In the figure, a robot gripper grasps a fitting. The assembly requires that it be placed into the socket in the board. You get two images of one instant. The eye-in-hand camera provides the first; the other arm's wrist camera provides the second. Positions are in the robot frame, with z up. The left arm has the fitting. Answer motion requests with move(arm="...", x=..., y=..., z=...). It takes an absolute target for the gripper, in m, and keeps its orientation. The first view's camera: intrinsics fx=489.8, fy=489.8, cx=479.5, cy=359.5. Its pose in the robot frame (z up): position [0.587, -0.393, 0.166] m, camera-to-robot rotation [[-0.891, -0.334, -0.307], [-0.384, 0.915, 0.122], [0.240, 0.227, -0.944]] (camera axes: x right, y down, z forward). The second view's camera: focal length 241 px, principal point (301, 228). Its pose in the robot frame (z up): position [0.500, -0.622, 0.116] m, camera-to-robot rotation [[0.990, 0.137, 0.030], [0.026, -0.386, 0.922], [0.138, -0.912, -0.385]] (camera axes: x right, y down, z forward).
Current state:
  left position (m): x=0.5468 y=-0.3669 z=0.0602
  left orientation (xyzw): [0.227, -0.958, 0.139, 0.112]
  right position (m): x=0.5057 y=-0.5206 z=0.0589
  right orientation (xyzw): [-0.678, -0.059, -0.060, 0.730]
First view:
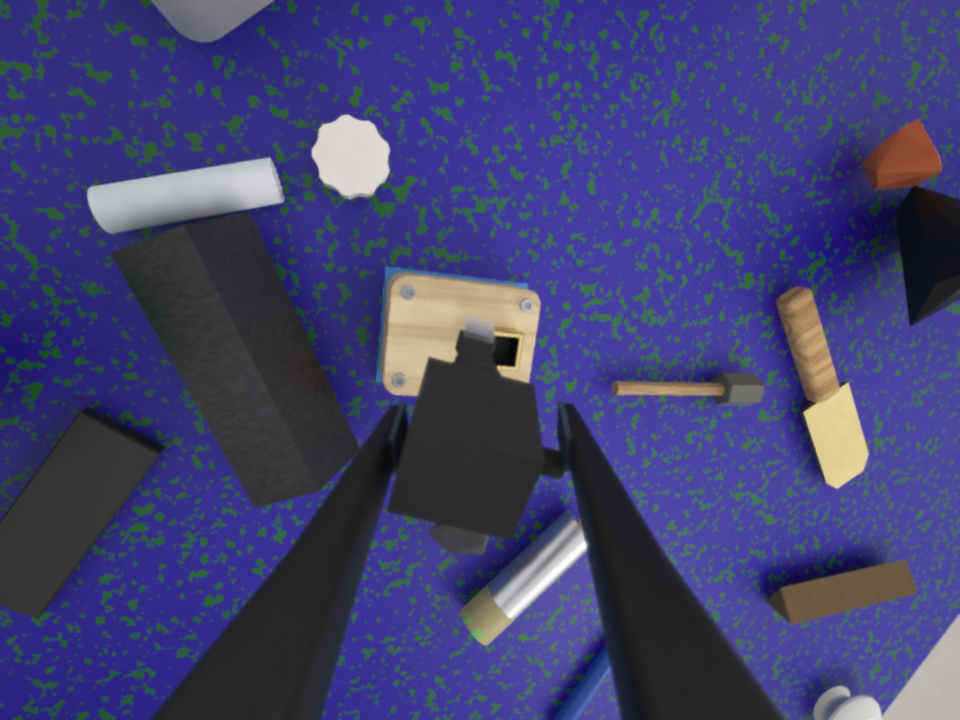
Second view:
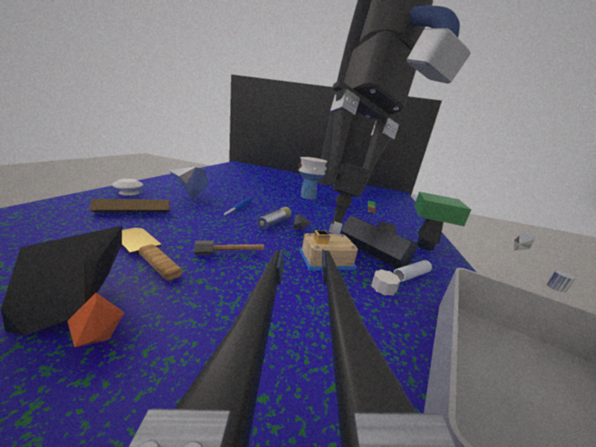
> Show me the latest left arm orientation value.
[0.227, -0.958, 0.139, 0.112]
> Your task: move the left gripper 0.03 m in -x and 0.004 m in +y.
move(arm="left", x=0.5168, y=-0.3629, z=0.0602)
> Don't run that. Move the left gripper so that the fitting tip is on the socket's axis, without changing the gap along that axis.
move(arm="left", x=0.5352, y=-0.3637, z=0.0602)
